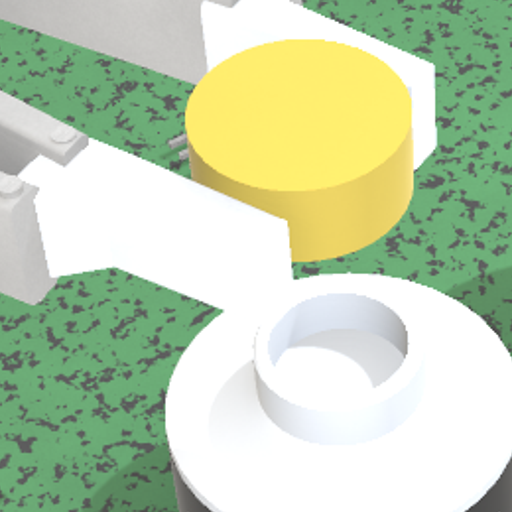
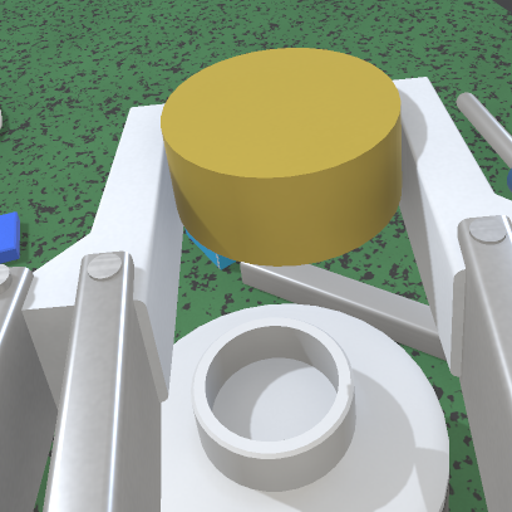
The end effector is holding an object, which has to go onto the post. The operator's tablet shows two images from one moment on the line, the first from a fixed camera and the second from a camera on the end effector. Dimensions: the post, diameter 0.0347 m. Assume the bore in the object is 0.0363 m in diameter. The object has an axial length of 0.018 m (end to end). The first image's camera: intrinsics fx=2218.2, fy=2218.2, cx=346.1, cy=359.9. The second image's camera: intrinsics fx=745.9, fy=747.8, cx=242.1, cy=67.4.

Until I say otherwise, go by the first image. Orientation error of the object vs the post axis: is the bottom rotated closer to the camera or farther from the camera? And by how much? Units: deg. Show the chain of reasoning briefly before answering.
Bottom at (303, 184)
10 mm back along its center line: (300, 143)
If it were straight, that would be at (300, 143)
The difference has a component of 0.2 px closer to the camera
At about 3.77 px/mm, that's 0.2 / 3.77 = 0.1 mm
Its upper end leans asin(0.1 / 10) = 1° that way, so its bottom points farther from the camera
Answer: Farther, 1°
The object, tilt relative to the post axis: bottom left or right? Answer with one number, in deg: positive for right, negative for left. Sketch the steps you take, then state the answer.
Bottom at (303, 184)
10 mm back along its center line: (300, 143)
If it were straight, that would be at (300, 143)
The difference has a component of 0.5 px right
At about 5.6 px/mm, that's 0.5 / 5.6 = 0.1 mm
Its upper end leans asin(0.1 / 10) = 1° that way, so its bottom points left
Answer: -1
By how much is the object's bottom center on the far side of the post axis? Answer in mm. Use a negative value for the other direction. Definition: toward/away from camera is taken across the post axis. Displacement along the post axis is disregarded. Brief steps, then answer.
The first image: bottom at (303, 184), post at (338, 343)
The second image: bottom at (287, 186), post at (271, 379)
Let g be the gap along the axis, d the offset away from the first image's camera, and s the offset to the right in the first image
s ≈ -4.2 mm
In the first image it looks 29.3 mm out along the axis: 0.68 g + 0.73 d + 0.01 s = 29.3
In the second image it looks 31.0 mm out along the axis: 0.62 g - 0.43 d + 0.66 s = 31.0
Solving: g = 50.0 mm, d = -6.4 mm
Answer: -6.4
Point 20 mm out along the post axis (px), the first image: (333, 273)
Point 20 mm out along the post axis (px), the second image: (262, 312)
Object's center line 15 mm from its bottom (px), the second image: (280, 116)
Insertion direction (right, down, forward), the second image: [0.11, 0.87, 0.49]
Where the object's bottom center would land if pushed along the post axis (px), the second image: (307, 374)
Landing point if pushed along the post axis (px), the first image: (319, 369)
